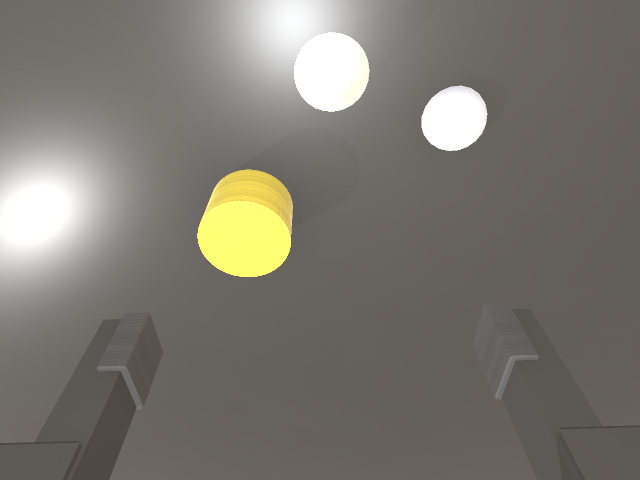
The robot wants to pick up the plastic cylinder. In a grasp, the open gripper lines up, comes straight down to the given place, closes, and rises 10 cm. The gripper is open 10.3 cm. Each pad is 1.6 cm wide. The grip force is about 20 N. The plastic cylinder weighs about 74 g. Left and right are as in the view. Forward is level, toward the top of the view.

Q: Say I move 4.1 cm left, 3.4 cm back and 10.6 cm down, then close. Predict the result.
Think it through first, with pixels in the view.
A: Open fingertips: [154, 238] and [333, 233]
Their height above the table: 3.3 cm
Way in: clear.
The fingers overlap it by 0.6 cm from their tips.
Width at the pads: 5.1 cm
Once gripped, the pads press on it head-on.
Weight: about 74 g
Center of mass: [248, 223], 0.1 cm horizontally from the middle of where it's gripped
The pads can hold that.
Answer: It's held firmly, and lifts cleanly.

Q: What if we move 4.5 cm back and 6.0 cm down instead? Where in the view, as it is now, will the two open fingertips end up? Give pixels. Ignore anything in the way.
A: [213, 305] and [418, 300]

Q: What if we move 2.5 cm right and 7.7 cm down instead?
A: [259, 210] and [475, 205]
